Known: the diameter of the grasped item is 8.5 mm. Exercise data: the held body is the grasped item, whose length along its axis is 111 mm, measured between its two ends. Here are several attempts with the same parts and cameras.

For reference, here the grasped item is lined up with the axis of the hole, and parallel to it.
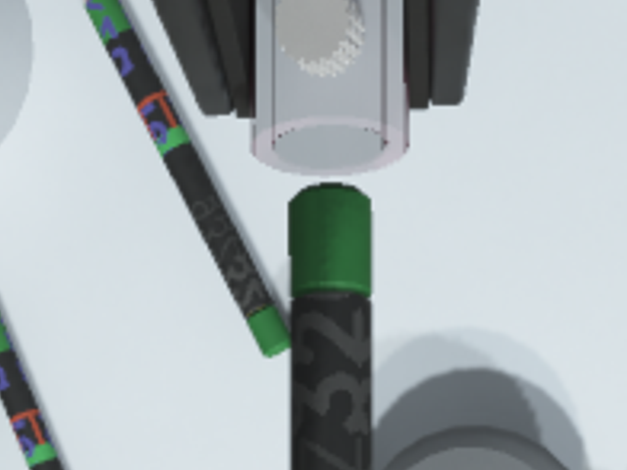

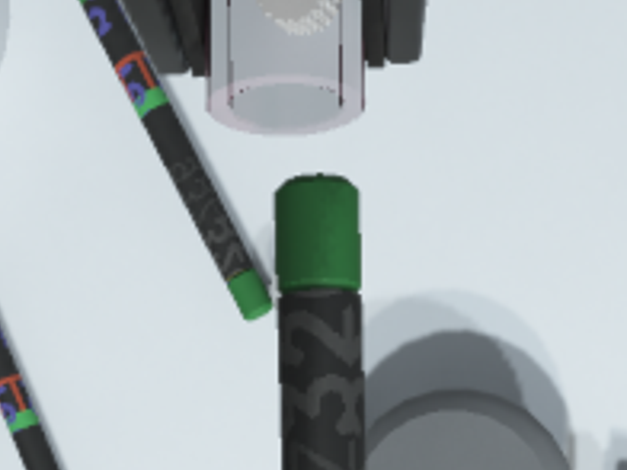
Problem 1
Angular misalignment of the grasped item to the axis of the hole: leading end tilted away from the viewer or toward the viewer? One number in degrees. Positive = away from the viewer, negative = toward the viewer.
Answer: -3.3
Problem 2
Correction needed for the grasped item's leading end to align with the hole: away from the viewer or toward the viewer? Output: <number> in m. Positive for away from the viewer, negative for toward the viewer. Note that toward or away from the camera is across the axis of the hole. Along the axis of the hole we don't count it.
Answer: 0.0042

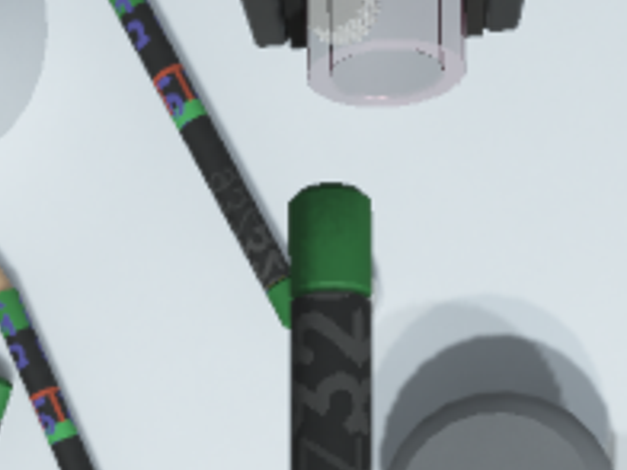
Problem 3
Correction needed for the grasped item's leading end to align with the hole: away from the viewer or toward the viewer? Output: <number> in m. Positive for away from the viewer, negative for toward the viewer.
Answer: 0.0004

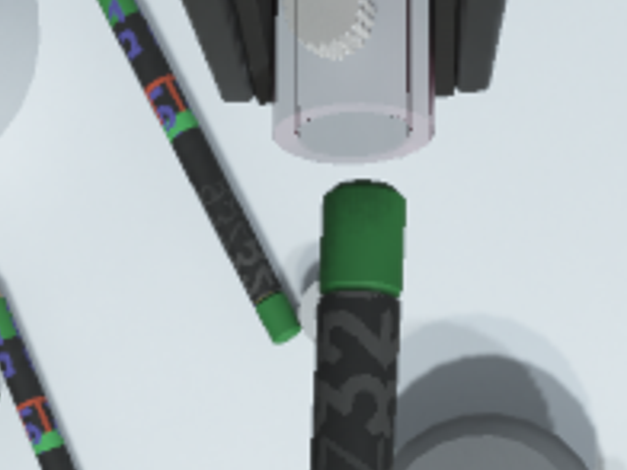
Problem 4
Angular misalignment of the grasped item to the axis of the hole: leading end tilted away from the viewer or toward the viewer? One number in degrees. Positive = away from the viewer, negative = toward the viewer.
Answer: -0.7
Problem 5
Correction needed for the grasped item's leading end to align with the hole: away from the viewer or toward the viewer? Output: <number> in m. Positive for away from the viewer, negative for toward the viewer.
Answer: -0.0011
